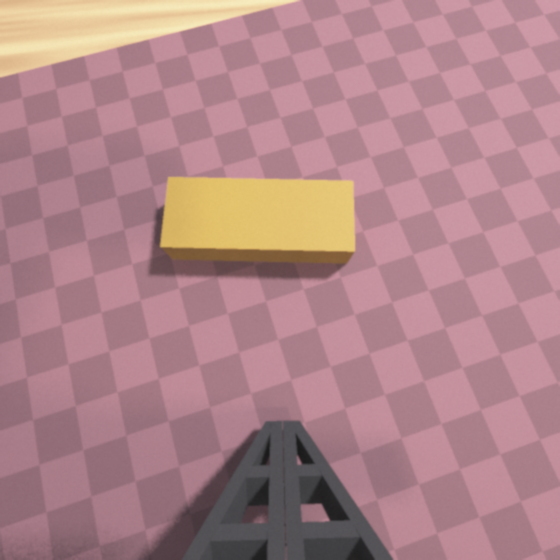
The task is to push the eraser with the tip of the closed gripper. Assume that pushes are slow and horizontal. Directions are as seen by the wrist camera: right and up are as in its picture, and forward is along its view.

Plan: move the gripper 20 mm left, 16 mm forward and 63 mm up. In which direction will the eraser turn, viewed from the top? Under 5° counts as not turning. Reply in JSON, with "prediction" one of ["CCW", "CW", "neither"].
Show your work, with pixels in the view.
The push goes from [282, 429] to [219, 215].
In the view, it goes mostly up.
The center of mass is at [260, 221].
The push's line passes left of the center of mass.
Pushing up, left of the center of mass, turns it clockwise.
Answer: {"prediction": "CW"}
